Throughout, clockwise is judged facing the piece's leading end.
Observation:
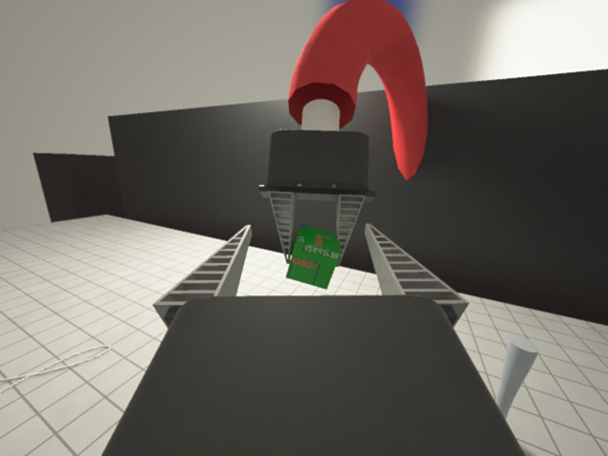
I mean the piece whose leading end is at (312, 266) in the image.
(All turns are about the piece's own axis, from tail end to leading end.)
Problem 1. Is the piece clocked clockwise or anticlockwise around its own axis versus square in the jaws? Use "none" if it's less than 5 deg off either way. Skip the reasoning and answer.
clockwise
